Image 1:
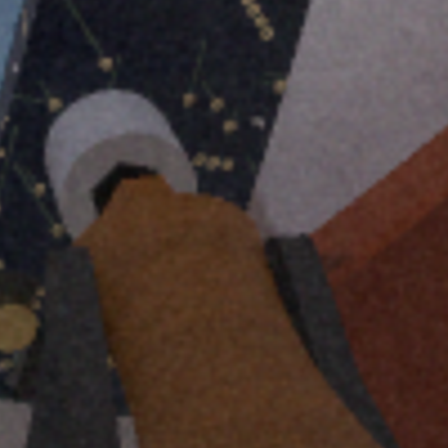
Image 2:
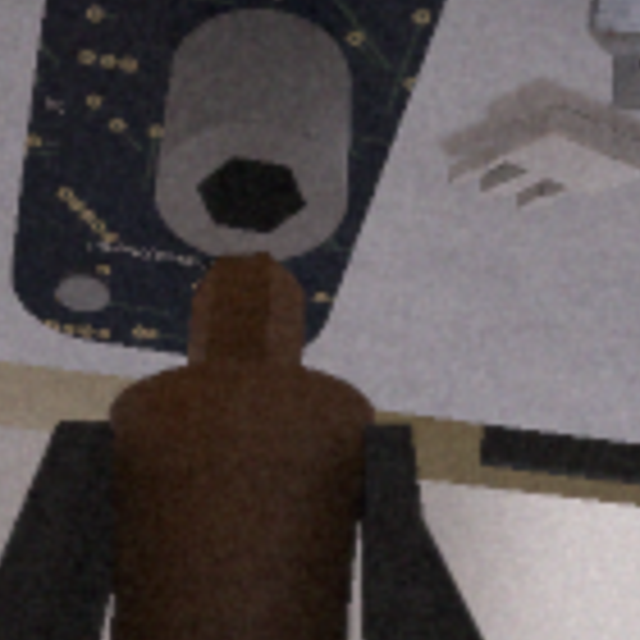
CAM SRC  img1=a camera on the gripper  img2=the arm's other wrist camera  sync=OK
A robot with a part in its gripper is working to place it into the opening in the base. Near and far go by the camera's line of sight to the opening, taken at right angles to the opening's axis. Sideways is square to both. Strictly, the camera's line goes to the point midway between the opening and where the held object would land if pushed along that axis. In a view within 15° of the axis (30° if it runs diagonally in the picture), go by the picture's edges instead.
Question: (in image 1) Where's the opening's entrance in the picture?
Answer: [129, 197]
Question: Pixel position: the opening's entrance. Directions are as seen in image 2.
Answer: [251, 196]
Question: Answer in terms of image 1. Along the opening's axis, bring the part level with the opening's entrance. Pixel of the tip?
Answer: [128, 179]
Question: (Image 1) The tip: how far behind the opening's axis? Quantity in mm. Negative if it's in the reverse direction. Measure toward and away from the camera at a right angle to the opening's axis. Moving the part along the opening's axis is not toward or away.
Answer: -2.2
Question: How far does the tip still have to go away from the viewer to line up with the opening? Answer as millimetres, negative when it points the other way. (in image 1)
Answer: 2.2
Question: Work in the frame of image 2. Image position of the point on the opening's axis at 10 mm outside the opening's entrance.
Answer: [245, 280]
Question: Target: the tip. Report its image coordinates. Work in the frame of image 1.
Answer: [140, 204]
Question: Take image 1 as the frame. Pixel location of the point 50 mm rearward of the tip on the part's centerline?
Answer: [240, 429]
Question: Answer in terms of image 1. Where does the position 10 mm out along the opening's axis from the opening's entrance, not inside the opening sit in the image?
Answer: [143, 230]
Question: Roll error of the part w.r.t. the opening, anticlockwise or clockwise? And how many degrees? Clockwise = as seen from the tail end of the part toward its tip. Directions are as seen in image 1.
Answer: anticlockwise, 17.8°
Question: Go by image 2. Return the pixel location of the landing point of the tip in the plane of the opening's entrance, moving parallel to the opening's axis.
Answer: [253, 215]
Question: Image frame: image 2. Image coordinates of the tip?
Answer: [249, 280]
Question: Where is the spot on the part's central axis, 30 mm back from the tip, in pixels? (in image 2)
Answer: [231, 586]
